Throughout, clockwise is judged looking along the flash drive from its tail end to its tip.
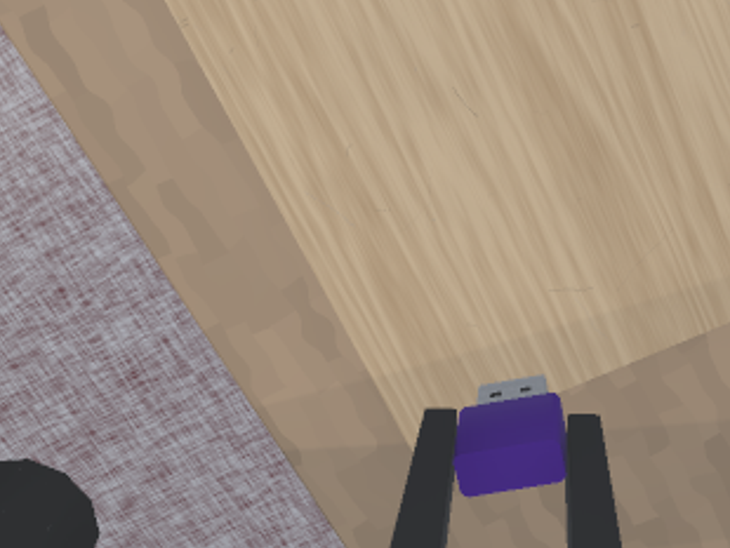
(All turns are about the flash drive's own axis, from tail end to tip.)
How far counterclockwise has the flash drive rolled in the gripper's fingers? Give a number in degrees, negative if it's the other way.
+13.2
